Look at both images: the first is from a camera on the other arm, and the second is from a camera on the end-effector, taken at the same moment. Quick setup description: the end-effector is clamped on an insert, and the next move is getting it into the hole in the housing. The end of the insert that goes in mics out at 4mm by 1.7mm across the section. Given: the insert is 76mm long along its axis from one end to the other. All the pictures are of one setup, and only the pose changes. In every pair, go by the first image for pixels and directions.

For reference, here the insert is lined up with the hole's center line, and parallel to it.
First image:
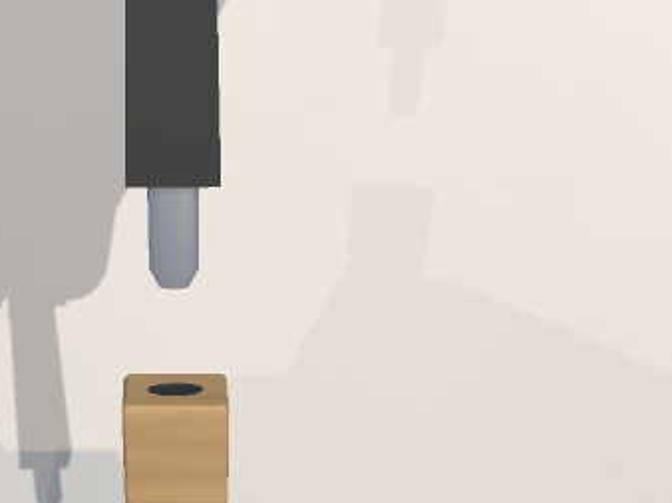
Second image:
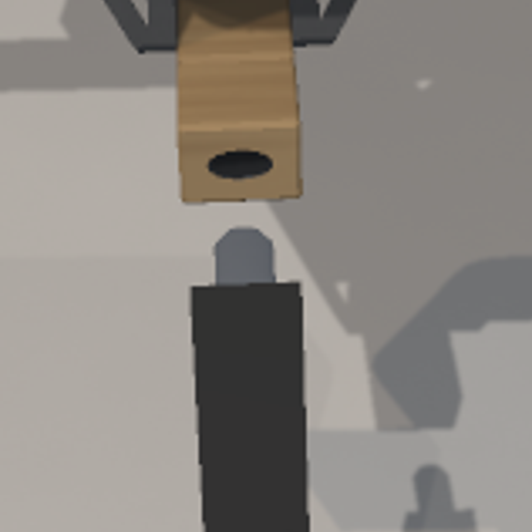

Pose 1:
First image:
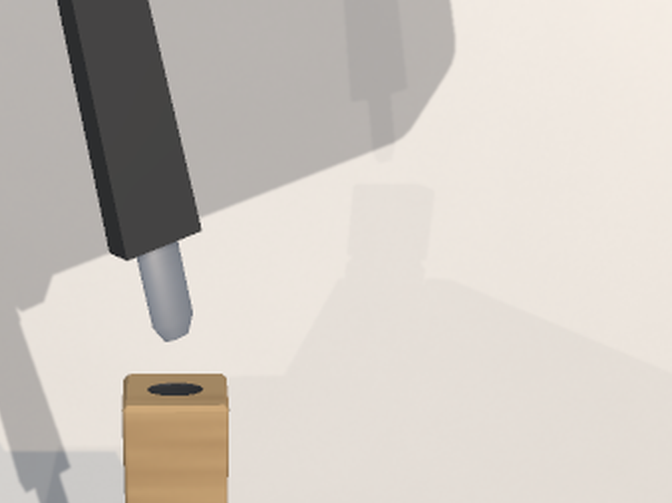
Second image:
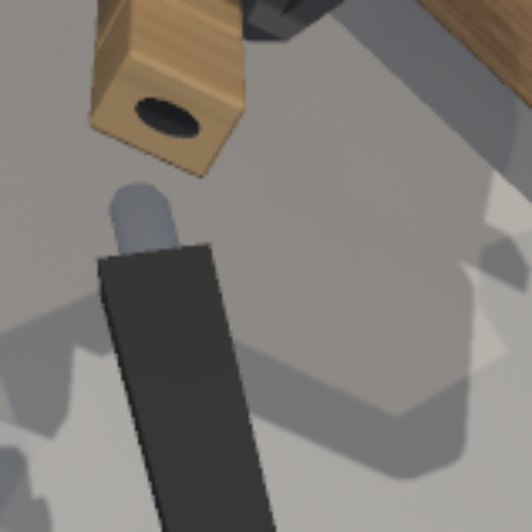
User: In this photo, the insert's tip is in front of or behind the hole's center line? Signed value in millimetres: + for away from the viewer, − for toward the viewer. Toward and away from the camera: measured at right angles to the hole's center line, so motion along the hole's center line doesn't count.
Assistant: 4

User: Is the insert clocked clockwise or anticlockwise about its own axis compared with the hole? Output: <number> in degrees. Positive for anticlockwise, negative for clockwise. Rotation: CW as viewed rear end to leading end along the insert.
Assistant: 31

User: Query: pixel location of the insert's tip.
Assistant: (176, 336)

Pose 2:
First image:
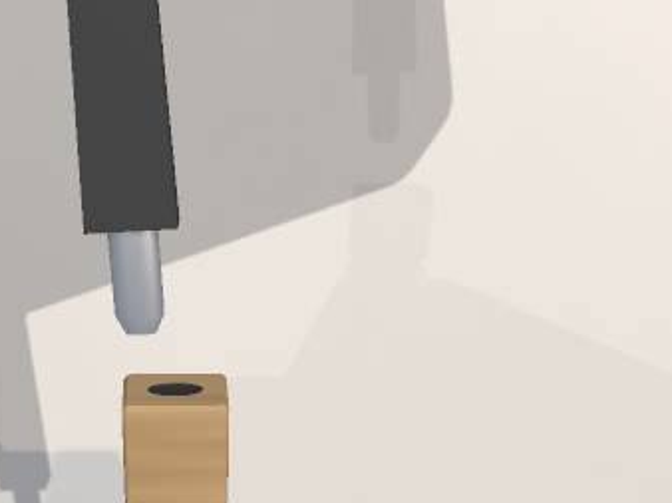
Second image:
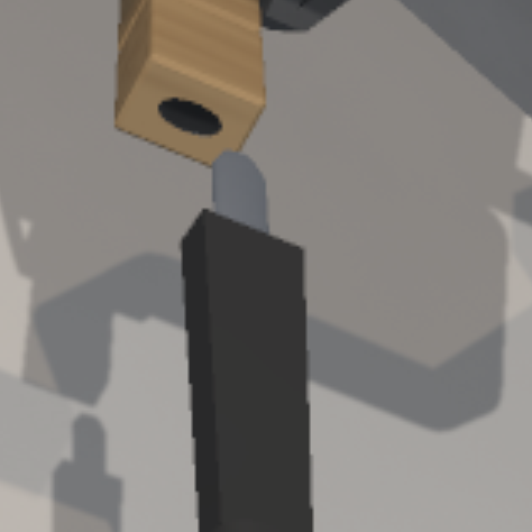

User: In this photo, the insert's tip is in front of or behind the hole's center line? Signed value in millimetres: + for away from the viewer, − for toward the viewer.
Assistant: -2

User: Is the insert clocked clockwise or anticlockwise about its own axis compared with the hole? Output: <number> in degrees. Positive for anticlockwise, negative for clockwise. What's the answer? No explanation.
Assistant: -2

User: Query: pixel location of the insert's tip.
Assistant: (141, 333)
